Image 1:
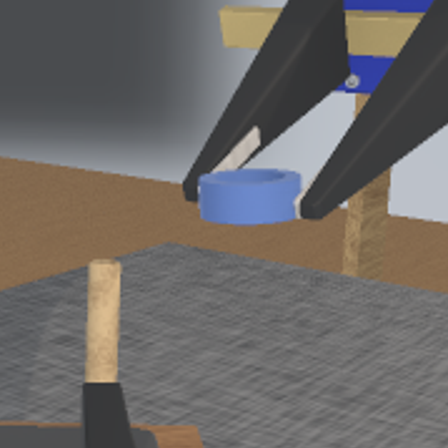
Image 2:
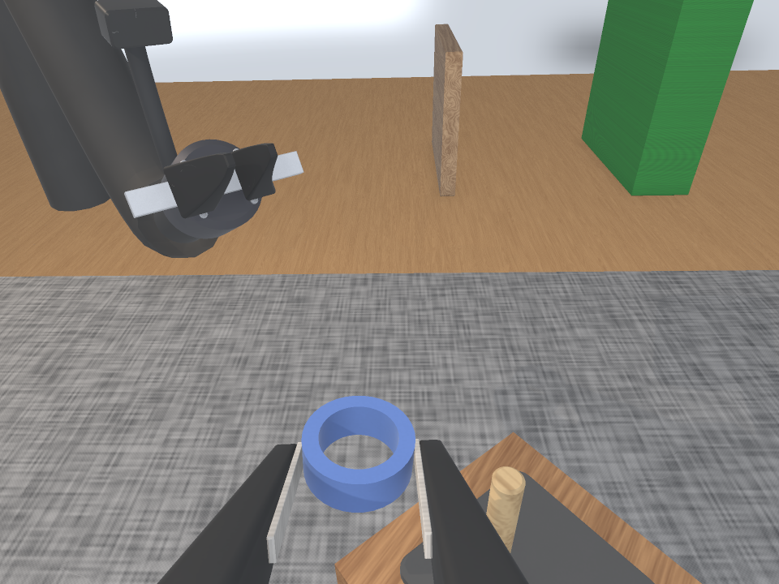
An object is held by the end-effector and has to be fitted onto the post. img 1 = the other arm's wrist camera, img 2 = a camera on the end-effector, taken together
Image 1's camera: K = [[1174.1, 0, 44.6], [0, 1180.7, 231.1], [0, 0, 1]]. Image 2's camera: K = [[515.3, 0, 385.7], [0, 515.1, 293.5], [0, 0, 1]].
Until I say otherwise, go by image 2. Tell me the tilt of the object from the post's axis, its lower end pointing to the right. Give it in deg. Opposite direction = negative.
-3.7
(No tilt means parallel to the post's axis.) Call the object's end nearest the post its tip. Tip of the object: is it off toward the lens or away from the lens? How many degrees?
Toward the lens, 2.6°
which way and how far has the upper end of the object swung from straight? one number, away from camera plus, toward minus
+2.6°
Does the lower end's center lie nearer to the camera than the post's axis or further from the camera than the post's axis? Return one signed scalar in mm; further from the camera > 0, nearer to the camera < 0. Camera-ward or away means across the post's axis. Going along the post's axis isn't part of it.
-13.4
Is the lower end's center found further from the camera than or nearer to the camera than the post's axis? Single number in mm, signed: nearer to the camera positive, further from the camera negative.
13.4
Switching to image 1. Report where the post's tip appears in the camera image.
[105, 261]
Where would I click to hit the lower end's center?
[250, 214]
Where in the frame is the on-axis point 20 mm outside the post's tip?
[107, 192]
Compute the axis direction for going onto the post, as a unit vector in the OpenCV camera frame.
[-0.02, 0.98, 0.21]
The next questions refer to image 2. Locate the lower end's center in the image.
[358, 464]
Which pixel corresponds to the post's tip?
[509, 478]
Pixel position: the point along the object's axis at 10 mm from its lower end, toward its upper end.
[358, 436]
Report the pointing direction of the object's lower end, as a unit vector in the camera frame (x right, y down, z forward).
[-0.05, 0.84, 0.54]
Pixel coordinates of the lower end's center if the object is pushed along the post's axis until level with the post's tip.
[361, 507]
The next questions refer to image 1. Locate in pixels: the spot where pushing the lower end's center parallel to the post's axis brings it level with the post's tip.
[246, 281]
